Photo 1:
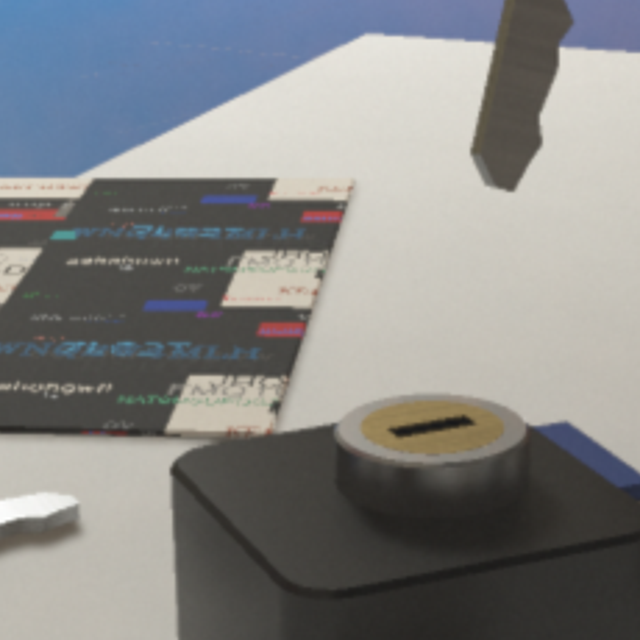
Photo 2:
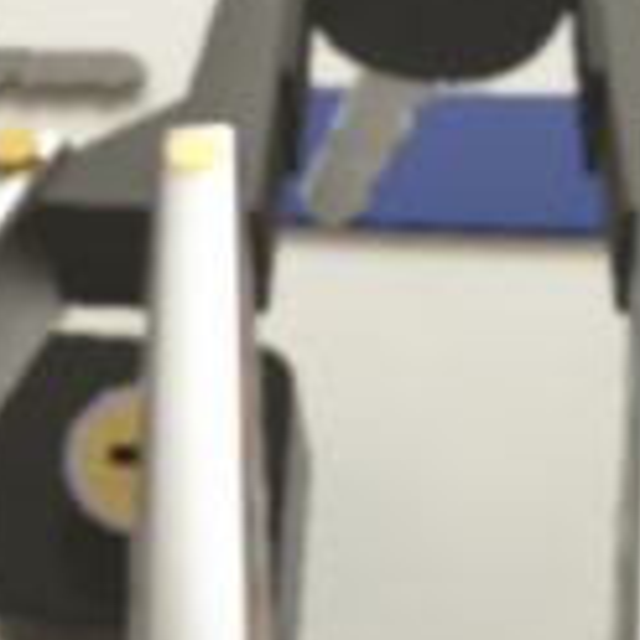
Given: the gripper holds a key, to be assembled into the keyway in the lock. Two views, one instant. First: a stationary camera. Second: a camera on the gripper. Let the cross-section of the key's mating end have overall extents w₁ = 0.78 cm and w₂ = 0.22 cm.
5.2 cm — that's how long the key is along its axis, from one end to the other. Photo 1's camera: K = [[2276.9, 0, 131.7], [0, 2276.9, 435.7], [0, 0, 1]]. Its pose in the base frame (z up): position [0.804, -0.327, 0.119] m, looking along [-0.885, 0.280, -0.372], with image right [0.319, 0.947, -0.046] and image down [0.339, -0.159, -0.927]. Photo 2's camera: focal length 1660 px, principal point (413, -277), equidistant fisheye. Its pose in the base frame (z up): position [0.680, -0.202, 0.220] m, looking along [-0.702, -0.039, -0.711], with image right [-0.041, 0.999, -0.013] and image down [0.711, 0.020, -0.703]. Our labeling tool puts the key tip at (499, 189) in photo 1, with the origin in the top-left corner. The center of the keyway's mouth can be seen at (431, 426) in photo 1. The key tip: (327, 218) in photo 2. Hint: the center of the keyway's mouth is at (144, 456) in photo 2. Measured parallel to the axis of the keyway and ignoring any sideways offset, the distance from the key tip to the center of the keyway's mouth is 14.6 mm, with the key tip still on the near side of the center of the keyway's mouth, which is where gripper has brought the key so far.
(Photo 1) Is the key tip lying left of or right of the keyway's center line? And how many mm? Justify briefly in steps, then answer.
Tip at (499, 189), keyway at (431, 426)
Gap along the axis ≈ 14.6 mm
Pushed straight in, it lands at (498, 319)
Its miss has a component of 65.0 px right
Scale that way ≈ 9.87 px/mm
Offset = 65.0 / 9.87 = 6.6 mm
So: Right, 6.6 mm

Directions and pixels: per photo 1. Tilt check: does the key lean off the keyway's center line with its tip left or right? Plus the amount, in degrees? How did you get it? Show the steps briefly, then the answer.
Tip at (499, 189)
10 mm back along its center line: (521, 96)
If it were straight, that would be at (501, 96)
The difference has a component of 20.4 px right
At about 9.65 px/mm, that's 20.4 / 9.65 = 2.1 mm
Its rear end leans asin(2.1 / 10) = 12° that way, so its tip points left
So: Left, 12°

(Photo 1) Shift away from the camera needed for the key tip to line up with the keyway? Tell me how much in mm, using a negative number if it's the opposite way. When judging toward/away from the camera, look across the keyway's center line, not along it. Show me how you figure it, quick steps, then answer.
Photo 1: tip at (499, 189), keyway at (431, 426)
Photo 2: tip at (327, 218), keyway at (144, 456)
Let g be the gap along the axis, d the offset away from photo 1's camera, and s the offset to the right in photo 1
s ≈ 6.6 mm
In photo 1 it looks 25.2 mm out along the axis: 0.93 g + 0.37 d - 0.01 s = 25.2
In photo 2 it looks 30.0 mm across the axis (right is positive): 0.84 d + 0.55 s = 30.0
Solving: g = 14.7 mm, d = 31.4 mm
So: -31.4

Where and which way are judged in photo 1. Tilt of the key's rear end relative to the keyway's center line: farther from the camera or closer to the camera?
Farther

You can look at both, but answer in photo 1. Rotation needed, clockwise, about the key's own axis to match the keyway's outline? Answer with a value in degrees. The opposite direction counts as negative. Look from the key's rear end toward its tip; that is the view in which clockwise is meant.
2

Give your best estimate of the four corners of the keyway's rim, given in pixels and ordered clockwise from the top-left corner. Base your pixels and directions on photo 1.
(385, 428), (465, 415), (478, 424), (398, 438)

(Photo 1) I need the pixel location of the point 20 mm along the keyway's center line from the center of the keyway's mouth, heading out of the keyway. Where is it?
(432, 227)

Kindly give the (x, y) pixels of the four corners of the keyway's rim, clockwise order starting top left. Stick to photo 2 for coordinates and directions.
(109, 442), (182, 448), (179, 471), (106, 465)

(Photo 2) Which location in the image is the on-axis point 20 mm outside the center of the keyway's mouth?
(115, 394)

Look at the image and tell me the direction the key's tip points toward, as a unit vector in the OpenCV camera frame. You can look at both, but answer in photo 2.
[-0.32, 0.77, 0.55]

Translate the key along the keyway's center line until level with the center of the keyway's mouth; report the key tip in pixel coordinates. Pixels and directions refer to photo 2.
(334, 273)

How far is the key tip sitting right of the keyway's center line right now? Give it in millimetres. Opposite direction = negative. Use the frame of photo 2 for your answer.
27.1
